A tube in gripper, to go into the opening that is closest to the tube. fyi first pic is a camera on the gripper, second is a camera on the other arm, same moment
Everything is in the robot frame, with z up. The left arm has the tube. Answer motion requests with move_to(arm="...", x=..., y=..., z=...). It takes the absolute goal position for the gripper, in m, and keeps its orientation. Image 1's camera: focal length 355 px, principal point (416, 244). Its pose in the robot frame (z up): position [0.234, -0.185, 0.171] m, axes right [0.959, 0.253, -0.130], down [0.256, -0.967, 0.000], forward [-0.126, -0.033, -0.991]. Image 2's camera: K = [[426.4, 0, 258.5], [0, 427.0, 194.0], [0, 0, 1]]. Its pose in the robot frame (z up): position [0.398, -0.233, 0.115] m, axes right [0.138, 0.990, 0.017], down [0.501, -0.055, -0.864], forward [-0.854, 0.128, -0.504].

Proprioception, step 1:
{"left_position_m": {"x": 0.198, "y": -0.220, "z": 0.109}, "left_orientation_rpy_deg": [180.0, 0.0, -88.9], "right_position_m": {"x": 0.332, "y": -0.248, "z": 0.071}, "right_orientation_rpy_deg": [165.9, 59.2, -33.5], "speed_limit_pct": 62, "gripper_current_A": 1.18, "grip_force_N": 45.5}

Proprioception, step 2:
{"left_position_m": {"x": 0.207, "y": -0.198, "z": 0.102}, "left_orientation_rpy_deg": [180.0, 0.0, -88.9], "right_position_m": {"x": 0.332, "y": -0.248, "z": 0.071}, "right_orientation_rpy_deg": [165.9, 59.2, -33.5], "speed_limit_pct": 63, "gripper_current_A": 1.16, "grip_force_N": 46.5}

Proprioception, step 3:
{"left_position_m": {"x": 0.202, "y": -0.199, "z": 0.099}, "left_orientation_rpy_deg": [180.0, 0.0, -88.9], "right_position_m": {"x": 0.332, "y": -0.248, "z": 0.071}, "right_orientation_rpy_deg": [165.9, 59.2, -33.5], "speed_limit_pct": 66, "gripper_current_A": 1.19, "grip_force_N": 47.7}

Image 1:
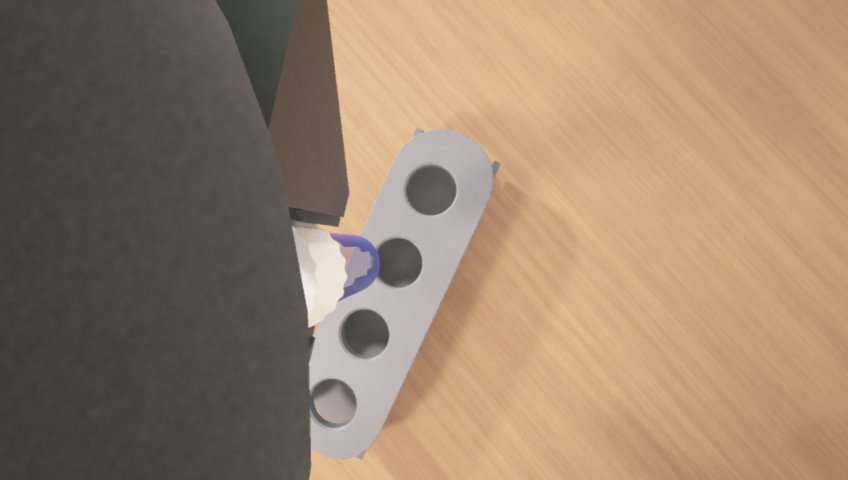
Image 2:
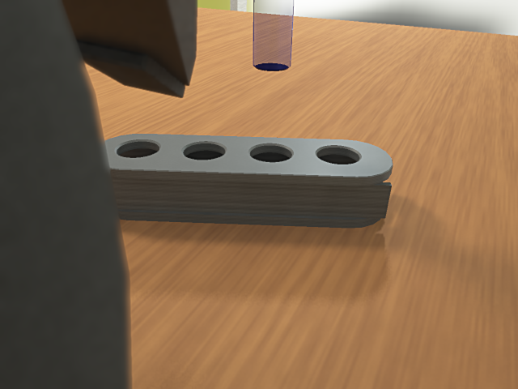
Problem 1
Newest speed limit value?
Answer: 66%
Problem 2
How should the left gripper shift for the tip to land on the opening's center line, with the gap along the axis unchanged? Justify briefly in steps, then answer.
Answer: Now at {"x": 0.202, "y": -0.199, "z": 0.099}
Move by {"x": 0.007, "y": 0.000, "z": 0.000}
x: 0.202 + 0.007 = 0.209
y: -0.199 + 0.000 = -0.199
z: 0.099 + 0.000 = 0.099
Final answer: move_to(arm="left", x=0.209, y=-0.199, z=0.099)
